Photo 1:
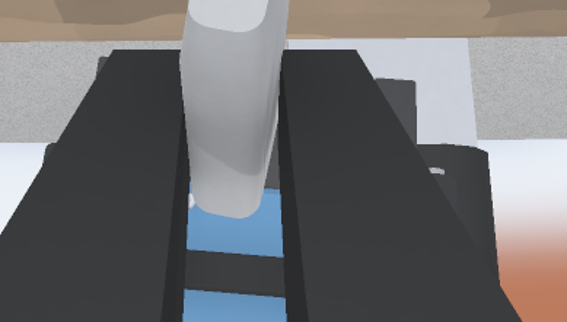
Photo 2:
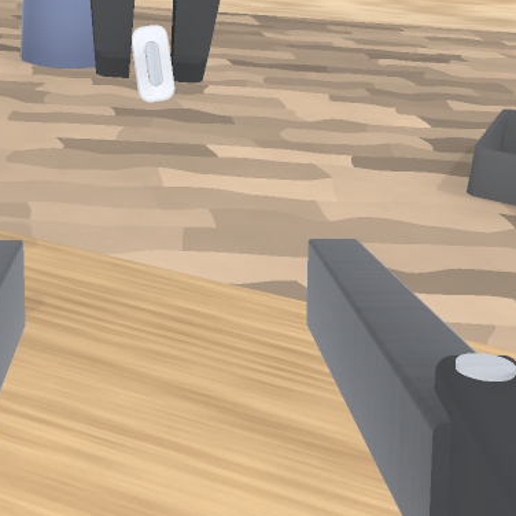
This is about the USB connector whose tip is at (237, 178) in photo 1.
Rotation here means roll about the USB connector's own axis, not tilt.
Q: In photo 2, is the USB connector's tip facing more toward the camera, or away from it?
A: Toward
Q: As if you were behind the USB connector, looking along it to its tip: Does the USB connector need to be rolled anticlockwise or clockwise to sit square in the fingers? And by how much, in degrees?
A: Anticlockwise, 12.1°
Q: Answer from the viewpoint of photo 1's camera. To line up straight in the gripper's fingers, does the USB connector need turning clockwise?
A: No
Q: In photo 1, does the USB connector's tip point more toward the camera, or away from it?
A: Away
